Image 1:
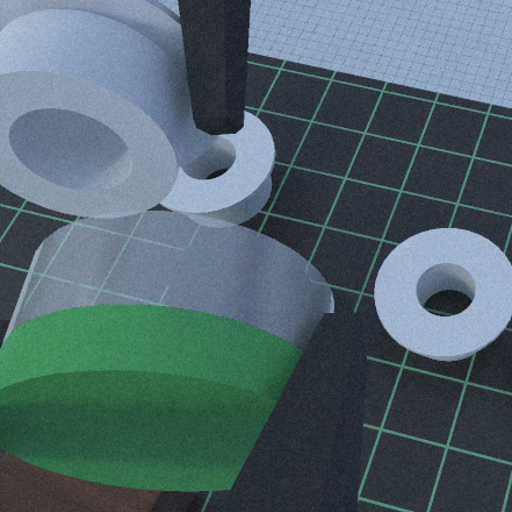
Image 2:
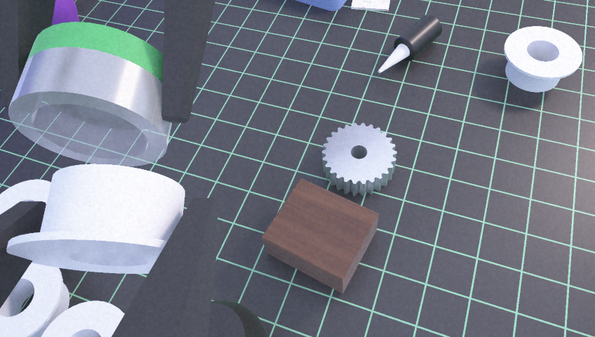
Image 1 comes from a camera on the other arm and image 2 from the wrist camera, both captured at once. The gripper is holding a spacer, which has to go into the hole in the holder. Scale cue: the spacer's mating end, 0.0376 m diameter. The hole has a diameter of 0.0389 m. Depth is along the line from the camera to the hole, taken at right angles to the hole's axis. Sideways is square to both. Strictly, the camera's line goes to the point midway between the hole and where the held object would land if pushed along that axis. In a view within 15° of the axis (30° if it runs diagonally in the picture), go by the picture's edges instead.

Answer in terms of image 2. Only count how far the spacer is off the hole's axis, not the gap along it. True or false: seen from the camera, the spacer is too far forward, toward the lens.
True

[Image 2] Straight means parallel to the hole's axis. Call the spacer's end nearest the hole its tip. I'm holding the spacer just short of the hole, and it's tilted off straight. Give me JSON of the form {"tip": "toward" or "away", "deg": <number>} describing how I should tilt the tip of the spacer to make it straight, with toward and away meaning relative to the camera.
{"tip": "away", "deg": 2}

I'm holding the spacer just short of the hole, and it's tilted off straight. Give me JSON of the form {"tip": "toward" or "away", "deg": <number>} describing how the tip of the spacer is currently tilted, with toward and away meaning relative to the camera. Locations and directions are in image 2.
{"tip": "toward", "deg": 2}

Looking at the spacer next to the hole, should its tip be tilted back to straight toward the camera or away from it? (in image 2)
Its tip should be tilted back away from the camera.

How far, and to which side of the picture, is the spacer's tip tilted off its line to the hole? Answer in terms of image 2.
4° to the left

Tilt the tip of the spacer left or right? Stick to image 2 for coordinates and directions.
Right

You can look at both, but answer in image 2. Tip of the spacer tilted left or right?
Left

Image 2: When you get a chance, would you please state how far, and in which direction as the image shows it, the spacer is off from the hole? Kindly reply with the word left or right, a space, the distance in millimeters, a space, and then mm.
right 13 mm
